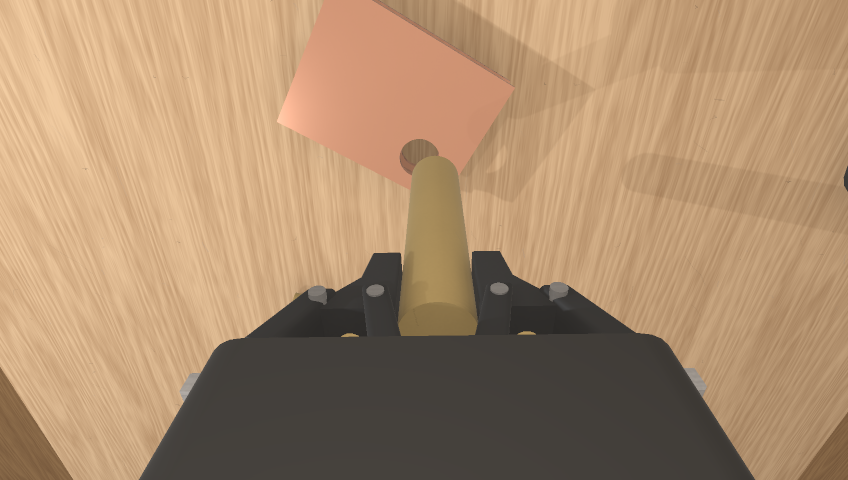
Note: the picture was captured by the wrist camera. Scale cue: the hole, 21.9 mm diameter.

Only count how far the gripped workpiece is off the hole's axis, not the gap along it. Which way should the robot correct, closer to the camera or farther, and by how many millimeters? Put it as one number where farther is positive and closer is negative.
+5.5 mm
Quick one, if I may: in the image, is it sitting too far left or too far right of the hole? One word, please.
right
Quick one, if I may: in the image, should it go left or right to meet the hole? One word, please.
left
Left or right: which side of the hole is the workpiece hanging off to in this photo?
right
